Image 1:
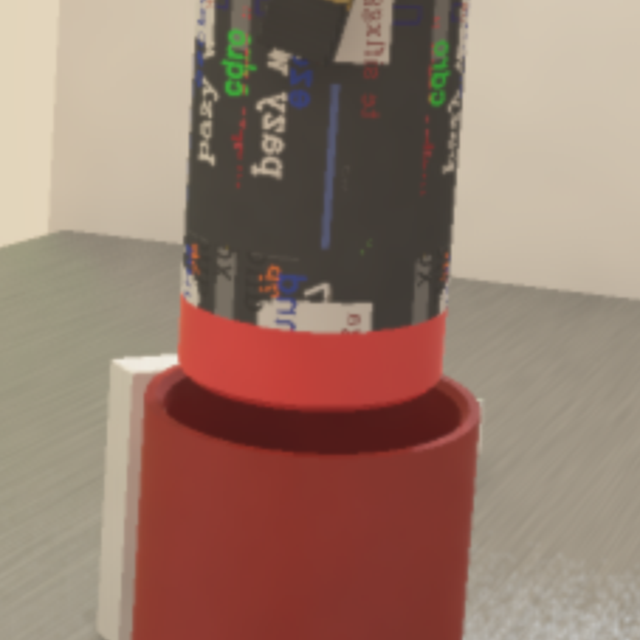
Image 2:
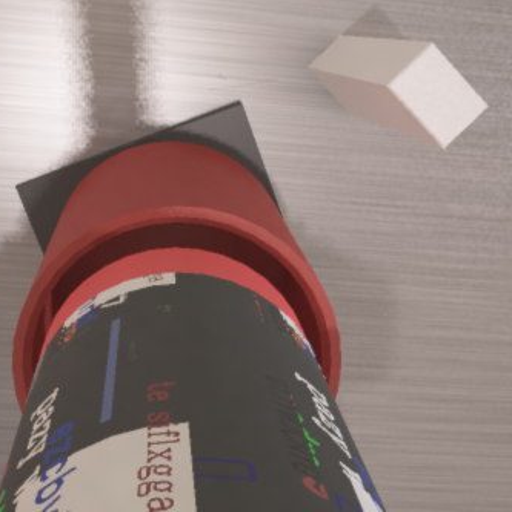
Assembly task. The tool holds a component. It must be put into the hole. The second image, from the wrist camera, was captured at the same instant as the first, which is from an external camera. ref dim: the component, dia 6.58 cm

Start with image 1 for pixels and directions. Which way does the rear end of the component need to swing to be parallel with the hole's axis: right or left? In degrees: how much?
0°

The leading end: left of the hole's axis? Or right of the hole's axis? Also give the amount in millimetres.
1.4 mm left

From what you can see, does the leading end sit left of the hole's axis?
yes

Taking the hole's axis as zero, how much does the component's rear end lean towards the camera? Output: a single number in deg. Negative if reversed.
0

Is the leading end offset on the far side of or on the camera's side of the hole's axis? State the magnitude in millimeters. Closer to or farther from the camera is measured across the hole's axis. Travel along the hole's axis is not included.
0.4 mm to the camera's side
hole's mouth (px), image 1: (313, 397)
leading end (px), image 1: (309, 370)
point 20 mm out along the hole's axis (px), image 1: (318, 320)
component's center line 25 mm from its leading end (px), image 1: (316, 273)
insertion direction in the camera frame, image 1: [-0.07, 0.99, 0.14]
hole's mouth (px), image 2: (177, 365)
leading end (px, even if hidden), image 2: (175, 373)
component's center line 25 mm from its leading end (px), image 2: (178, 426)
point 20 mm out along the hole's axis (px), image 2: (179, 404)
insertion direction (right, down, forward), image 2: [-0.02, -0.18, 0.98]
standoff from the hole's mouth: 7.2 mm
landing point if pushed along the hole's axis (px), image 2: (174, 361)
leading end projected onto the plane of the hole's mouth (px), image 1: (308, 398)

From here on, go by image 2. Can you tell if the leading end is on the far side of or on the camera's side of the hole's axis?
camera's side
